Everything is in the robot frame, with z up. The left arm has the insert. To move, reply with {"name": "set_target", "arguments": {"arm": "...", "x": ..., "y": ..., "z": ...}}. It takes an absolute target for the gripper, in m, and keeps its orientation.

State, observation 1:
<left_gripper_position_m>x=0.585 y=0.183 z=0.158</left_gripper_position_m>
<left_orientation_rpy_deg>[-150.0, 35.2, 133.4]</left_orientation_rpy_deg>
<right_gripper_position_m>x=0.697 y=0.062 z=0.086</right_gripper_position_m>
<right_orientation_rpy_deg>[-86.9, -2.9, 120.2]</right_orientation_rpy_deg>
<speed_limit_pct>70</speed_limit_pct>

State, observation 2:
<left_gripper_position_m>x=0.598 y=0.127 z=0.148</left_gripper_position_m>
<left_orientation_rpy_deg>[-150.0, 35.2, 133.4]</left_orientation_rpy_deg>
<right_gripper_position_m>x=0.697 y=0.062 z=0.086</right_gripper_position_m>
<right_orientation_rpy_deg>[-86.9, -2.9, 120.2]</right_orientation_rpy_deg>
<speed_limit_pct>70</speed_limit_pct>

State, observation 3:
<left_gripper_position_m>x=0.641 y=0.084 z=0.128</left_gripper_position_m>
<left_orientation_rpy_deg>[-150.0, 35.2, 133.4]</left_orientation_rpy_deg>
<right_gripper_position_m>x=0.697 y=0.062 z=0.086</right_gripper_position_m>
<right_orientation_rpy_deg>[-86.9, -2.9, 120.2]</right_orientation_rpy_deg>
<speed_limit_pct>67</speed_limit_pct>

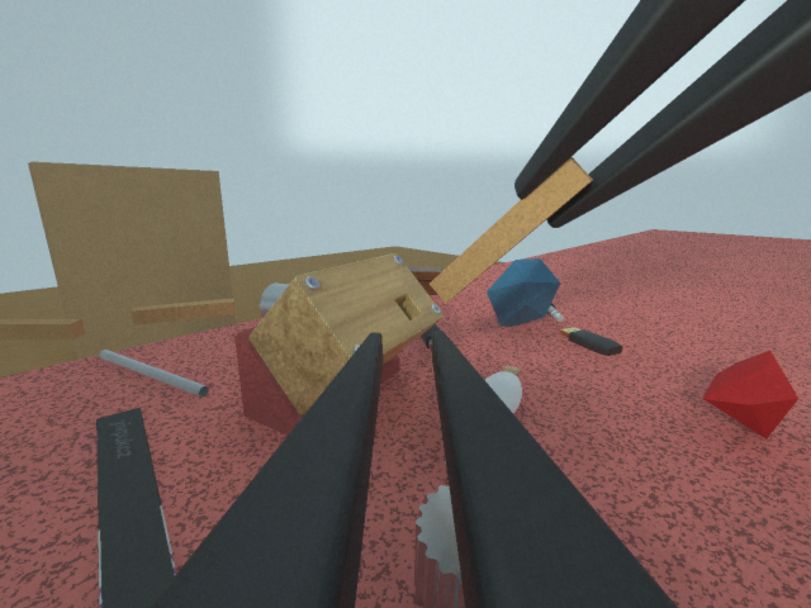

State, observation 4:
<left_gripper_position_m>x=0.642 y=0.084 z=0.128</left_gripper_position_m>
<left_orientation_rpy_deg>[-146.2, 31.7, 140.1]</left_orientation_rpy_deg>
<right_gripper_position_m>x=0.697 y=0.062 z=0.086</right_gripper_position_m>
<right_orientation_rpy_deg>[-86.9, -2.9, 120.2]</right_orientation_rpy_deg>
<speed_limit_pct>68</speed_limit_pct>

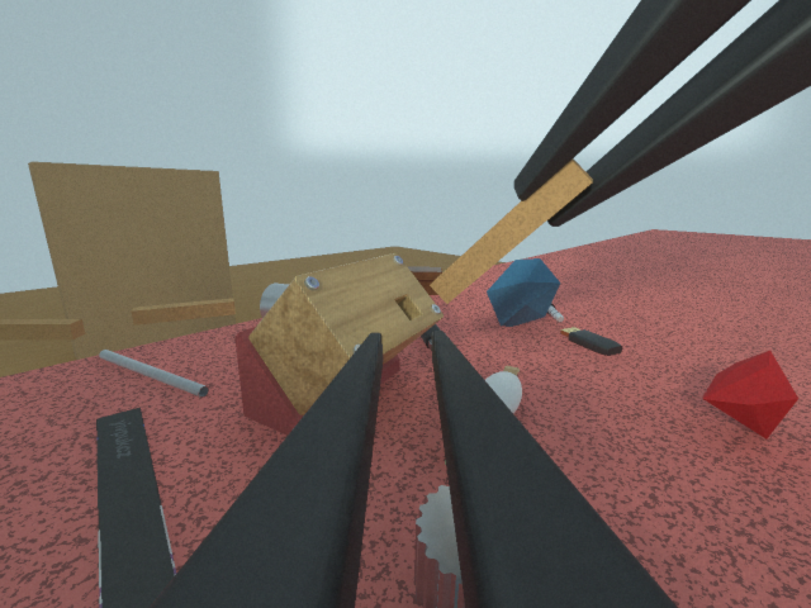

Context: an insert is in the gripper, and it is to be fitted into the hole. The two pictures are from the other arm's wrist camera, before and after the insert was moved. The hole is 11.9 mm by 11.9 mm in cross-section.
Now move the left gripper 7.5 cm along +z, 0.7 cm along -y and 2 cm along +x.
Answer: {"name": "set_target", "arguments": {"arm": "left", "x": 0.662, "y": 0.077, "z": 0.203}}
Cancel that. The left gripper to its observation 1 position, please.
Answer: {"name": "set_target", "arguments": {"arm": "left", "x": 0.585, "y": 0.183, "z": 0.158}}
